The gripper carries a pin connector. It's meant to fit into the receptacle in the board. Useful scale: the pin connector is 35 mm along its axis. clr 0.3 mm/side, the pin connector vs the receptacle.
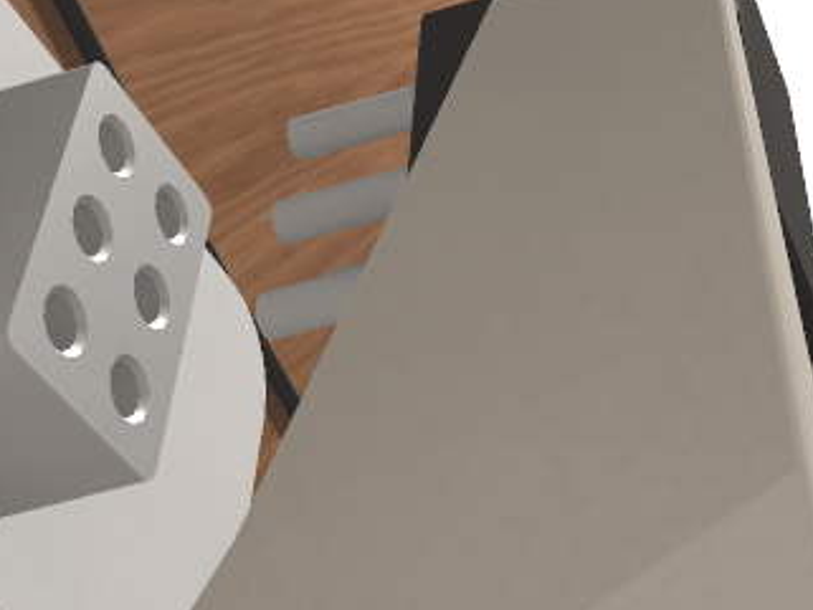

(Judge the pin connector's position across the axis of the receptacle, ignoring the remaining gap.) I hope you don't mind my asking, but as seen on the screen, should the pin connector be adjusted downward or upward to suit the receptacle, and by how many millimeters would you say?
Upward, 3.1 mm
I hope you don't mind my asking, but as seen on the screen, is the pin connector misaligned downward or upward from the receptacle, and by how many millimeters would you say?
Downward, 3.1 mm
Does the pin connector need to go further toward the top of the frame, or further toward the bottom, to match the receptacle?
Further toward the top
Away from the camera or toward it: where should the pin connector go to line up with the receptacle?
Toward it
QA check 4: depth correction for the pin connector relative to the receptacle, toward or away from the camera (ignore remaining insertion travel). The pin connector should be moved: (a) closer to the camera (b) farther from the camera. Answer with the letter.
a
